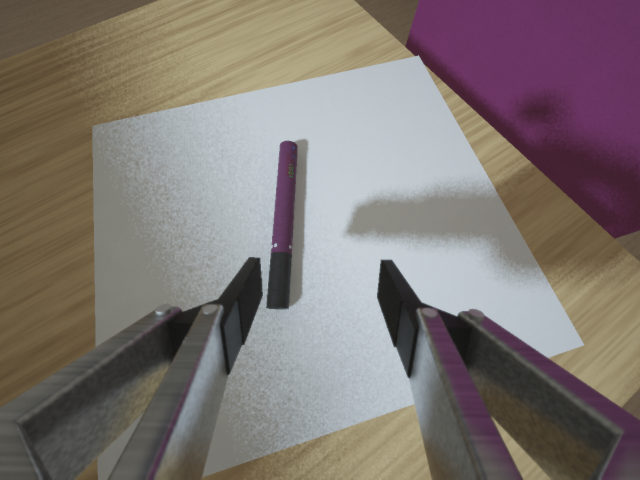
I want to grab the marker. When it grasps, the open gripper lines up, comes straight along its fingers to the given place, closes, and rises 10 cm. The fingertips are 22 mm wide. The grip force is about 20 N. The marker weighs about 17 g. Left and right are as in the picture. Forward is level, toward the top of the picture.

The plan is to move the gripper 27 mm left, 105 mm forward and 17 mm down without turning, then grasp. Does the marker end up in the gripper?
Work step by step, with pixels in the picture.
Open fingertips: (238, 132) and (323, 133)
Their height above the table: 55 mm
Way in: clear.
Between the pads: nothing. They close 42 mm short of it.
Answer: No.

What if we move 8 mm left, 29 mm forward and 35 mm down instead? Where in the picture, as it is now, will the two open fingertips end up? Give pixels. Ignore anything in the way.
(264, 244) and (353, 245)

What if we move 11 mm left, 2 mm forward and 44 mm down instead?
(258, 286) and (347, 288)

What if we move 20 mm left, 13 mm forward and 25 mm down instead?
(237, 263) and (334, 264)

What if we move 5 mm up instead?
(259, 274) and (380, 276)

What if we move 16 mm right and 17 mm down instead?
(295, 282) and (400, 284)

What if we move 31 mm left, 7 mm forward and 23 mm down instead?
(217, 273) and (316, 275)

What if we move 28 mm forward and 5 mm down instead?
(267, 229) and (372, 231)
